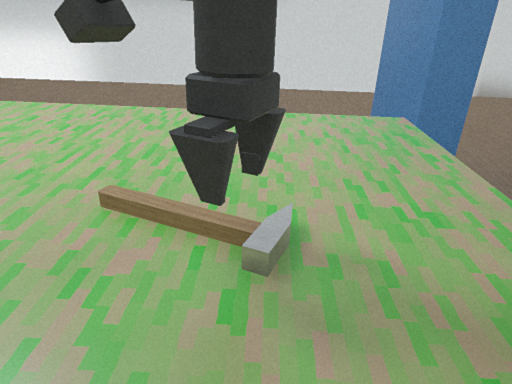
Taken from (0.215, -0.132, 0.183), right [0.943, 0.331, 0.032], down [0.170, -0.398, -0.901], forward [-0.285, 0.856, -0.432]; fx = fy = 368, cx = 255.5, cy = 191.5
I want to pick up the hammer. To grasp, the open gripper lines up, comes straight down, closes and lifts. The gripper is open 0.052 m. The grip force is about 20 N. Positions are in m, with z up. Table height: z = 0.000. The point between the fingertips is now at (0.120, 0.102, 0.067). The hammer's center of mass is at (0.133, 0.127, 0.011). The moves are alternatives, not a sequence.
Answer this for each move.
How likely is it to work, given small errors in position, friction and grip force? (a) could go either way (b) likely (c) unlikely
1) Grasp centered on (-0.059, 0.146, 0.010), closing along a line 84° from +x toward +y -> c
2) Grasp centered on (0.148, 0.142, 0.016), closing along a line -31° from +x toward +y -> b
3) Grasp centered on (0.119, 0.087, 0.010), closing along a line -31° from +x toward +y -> c
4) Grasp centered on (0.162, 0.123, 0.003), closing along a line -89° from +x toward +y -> c
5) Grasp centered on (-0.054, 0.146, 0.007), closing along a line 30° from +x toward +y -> c
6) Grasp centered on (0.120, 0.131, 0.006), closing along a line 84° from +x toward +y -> b
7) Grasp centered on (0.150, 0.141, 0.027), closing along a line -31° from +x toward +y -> c
